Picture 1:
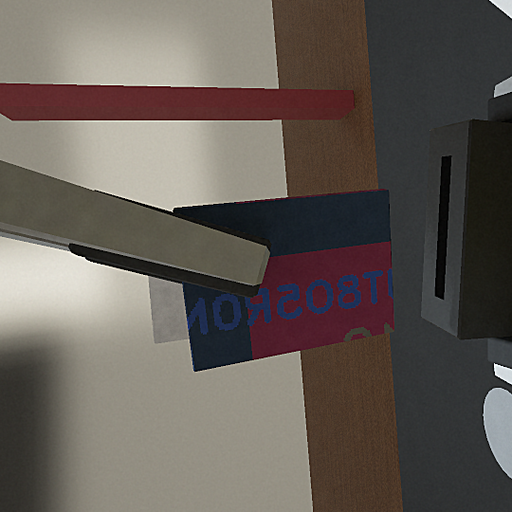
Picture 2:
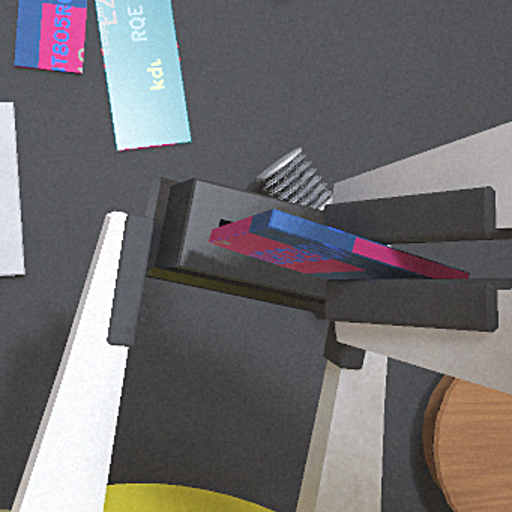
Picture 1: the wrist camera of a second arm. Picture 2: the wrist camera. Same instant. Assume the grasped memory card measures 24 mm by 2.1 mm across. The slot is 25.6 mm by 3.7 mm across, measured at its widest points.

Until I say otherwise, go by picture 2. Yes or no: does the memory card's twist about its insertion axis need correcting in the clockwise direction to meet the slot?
No
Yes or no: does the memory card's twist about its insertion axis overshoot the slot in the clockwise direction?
Yes
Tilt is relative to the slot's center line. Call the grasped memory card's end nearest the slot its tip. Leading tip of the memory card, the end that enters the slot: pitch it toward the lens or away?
Toward the lens
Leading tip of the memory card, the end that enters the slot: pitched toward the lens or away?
Away
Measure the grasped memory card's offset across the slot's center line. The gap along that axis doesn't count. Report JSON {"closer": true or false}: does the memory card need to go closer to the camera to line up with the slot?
{"closer": false}
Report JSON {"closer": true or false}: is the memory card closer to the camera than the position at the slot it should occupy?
{"closer": true}
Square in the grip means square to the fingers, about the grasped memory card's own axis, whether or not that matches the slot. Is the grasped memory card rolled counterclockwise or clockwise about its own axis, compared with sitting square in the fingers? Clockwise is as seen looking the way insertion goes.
clockwise
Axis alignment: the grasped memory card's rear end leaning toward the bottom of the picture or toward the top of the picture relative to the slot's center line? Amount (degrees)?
up, 1 degree
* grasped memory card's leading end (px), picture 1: (389, 261)
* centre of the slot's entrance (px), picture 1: (442, 227)
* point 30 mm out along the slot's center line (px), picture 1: (274, 224)
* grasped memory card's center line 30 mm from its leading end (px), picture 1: (198, 289)
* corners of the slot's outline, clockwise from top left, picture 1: (441, 156), (451, 155), (444, 300), (434, 295)
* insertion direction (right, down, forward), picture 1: [0.94, 0.01, 0.35]
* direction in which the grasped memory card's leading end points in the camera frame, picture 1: [0.93, -0.11, 0.35]
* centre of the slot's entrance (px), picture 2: (288, 246)
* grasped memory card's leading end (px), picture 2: (284, 259)
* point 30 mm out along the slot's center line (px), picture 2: (387, 239)
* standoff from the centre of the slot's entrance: 11 mm
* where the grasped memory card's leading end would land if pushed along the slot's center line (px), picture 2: (254, 260)
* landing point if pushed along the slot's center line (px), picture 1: (451, 260)
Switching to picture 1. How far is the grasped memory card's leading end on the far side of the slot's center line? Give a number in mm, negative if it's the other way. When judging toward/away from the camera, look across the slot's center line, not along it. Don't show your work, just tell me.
-3
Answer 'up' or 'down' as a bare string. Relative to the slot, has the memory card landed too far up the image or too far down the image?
down
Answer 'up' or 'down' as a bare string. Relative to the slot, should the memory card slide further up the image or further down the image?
up
